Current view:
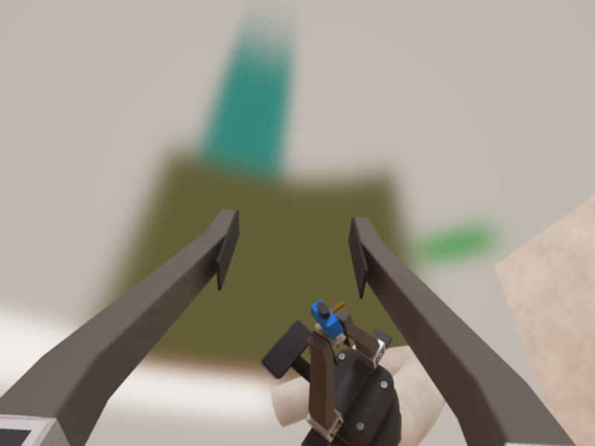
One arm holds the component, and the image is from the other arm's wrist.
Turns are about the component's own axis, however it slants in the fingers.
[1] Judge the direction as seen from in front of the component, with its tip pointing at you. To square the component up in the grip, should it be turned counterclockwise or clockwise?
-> Counterclockwise
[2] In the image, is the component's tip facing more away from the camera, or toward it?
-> Toward
